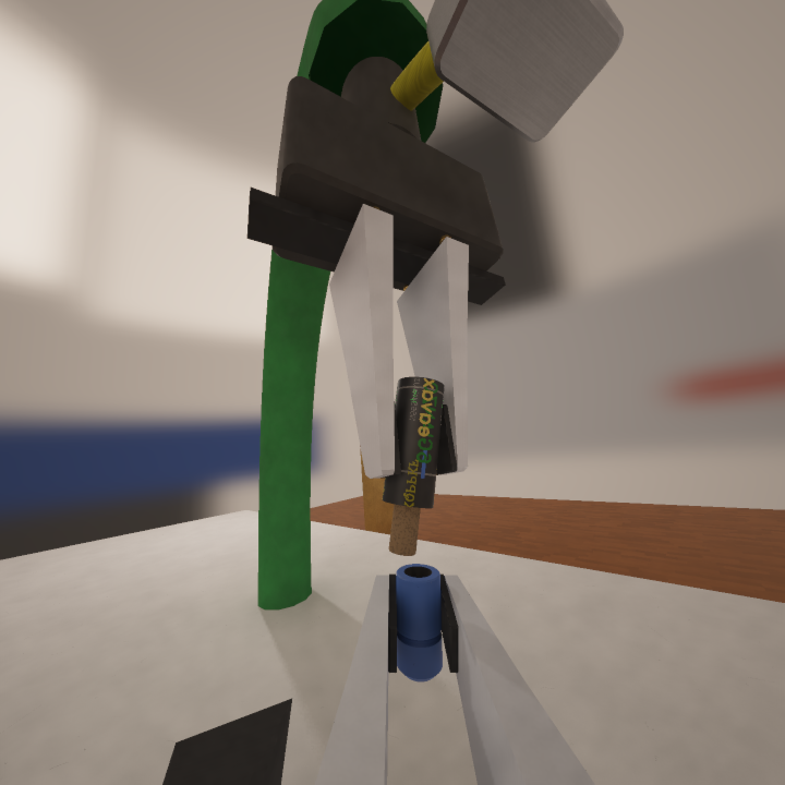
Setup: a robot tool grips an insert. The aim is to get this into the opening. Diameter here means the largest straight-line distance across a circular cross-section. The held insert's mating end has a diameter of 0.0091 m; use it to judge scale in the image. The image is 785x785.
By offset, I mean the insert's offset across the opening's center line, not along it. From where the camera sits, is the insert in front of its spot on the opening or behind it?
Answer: in front
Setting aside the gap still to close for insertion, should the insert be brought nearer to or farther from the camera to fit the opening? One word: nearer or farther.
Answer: farther
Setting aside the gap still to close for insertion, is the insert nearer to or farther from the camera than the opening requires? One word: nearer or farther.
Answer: nearer
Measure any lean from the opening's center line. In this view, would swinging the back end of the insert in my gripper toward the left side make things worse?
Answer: No
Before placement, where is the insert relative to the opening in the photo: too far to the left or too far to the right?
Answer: It's too far to the left.
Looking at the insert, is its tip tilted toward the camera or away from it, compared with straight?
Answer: toward
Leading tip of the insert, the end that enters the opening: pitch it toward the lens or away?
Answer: Away
